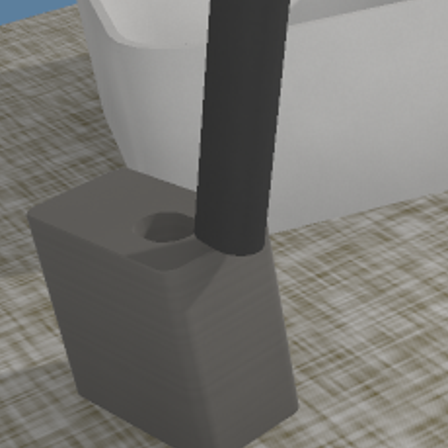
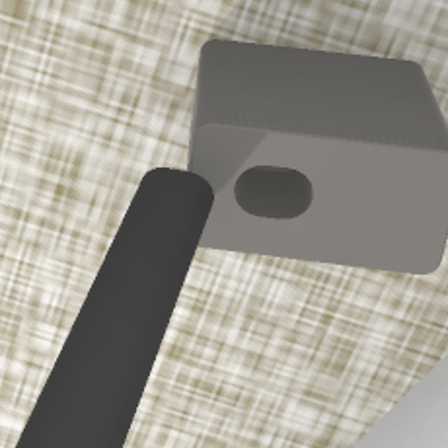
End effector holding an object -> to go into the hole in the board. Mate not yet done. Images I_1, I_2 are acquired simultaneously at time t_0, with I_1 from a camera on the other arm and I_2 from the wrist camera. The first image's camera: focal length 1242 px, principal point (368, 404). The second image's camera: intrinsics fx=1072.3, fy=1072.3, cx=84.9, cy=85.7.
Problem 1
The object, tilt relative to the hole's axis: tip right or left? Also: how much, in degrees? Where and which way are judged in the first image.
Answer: left, 14°
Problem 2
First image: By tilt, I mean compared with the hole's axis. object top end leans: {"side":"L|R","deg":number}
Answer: {"side":"R","deg":14}
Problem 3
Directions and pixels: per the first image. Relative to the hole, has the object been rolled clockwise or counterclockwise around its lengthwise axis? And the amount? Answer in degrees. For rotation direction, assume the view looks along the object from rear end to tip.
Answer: counterclockwise, 3°
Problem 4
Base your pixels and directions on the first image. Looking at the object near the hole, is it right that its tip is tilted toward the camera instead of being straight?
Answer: No
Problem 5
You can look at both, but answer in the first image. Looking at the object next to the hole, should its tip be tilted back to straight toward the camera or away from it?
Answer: Its tip should be tilted back toward the camera.
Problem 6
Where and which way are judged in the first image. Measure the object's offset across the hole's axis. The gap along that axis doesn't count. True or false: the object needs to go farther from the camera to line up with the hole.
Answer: True
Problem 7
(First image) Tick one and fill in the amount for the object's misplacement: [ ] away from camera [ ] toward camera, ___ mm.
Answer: Toward camera, 13.3 mm
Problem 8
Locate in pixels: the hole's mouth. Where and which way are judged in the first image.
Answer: (166, 226)
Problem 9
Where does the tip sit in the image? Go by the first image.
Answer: (229, 238)
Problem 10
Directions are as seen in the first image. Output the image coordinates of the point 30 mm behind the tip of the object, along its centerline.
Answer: (243, 73)
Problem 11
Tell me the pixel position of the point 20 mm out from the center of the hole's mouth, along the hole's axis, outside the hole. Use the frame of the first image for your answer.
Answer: (143, 123)
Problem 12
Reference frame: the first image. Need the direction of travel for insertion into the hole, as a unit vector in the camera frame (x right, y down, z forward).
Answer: [0.11, 0.82, 0.56]
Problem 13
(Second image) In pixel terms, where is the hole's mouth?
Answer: (273, 192)
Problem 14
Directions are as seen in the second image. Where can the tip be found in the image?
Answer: (177, 191)
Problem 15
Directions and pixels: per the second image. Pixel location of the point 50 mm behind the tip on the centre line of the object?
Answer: (89, 401)
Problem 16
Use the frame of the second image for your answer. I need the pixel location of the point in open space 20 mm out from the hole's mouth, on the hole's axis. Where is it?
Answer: (277, 252)
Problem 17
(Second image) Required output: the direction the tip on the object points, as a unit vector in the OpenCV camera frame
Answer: [0.32, -0.51, 0.80]
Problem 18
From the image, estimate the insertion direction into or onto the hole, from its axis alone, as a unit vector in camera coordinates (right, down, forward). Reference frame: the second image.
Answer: [0.12, -0.39, 0.91]
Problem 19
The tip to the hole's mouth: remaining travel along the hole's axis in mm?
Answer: 1.7 mm
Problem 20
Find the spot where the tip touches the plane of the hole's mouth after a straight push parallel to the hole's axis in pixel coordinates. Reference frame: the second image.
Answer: (177, 187)
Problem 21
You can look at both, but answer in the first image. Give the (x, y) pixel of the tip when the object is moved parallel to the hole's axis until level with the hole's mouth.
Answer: (230, 246)
